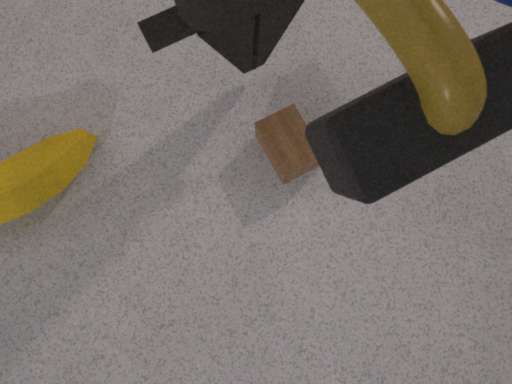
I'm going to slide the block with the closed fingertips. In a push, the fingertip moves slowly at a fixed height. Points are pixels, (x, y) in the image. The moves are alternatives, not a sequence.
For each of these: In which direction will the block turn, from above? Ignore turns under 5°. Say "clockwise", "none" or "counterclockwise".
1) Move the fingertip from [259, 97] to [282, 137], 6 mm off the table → none
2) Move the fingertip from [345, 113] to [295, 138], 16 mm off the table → none
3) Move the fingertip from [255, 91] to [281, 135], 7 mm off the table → none
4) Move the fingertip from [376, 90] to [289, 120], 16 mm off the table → counterclockwise
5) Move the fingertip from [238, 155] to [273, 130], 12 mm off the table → clockwise
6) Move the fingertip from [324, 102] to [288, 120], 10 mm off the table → counterclockwise
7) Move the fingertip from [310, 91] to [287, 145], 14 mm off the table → counterclockwise
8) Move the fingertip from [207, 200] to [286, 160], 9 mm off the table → counterclockwise
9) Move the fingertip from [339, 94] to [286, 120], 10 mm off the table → counterclockwise
